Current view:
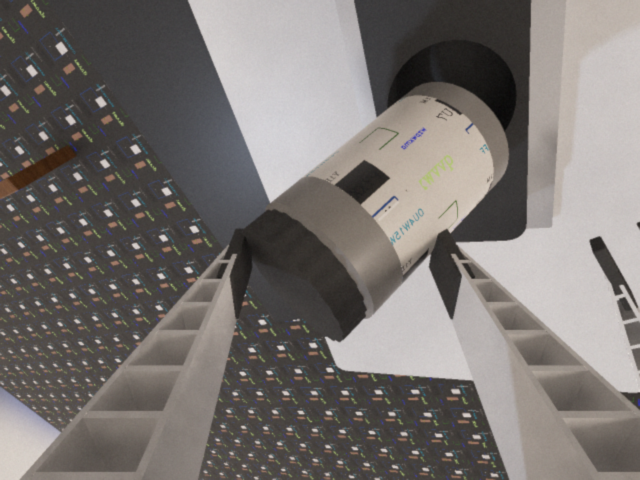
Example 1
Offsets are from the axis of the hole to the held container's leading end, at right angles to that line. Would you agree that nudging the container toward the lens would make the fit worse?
No
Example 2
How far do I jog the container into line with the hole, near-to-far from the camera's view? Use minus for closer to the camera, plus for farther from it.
-9.4 mm
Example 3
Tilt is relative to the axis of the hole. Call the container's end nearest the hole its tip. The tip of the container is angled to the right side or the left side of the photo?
It is angled to the right side.
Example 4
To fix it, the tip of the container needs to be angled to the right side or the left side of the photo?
It needs to be angled to the left side.
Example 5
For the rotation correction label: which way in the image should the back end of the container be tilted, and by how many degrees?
Right, 31°
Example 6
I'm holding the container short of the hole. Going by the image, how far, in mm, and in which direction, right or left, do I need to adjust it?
2.1 mm, left
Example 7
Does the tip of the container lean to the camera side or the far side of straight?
It leans to the camera side, by 14°.
